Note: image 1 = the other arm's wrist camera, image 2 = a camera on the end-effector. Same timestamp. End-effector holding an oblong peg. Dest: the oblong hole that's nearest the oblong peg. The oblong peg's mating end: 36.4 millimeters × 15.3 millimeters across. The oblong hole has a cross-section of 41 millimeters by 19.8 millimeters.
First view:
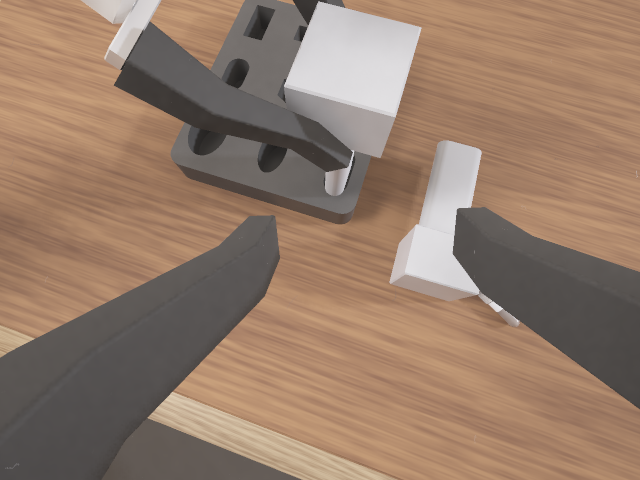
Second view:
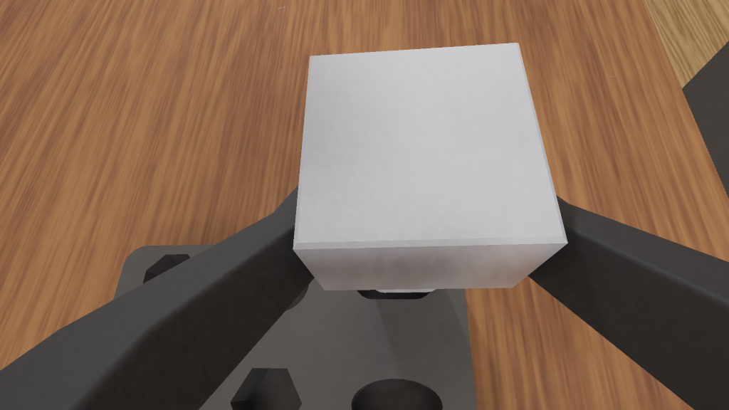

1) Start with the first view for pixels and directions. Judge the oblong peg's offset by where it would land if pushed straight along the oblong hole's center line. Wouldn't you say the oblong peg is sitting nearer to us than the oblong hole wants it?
Yes
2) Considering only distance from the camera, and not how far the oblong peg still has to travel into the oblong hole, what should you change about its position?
Move it farther from the camera
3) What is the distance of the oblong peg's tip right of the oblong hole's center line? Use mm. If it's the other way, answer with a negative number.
0
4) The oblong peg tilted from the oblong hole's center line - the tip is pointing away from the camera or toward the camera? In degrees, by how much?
0°
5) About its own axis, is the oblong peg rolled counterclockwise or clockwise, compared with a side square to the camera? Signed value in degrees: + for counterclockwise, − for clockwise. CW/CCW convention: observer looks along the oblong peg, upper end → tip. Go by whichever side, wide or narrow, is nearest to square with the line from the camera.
-9
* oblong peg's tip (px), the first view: (338, 175)
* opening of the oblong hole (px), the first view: (339, 170)
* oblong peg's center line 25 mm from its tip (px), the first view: (340, 160)
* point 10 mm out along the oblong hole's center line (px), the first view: (340, 164)
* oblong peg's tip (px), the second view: (405, 277)
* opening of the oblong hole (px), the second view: (393, 280)
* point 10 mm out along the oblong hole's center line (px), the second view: (393, 275)
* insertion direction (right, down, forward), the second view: [0.08, 0.42, 0.90]
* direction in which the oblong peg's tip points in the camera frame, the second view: [0.08, 0.42, 0.90]
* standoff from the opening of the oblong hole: 3 mm
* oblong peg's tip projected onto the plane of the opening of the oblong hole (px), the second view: (405, 278)
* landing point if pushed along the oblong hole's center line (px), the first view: (338, 177)
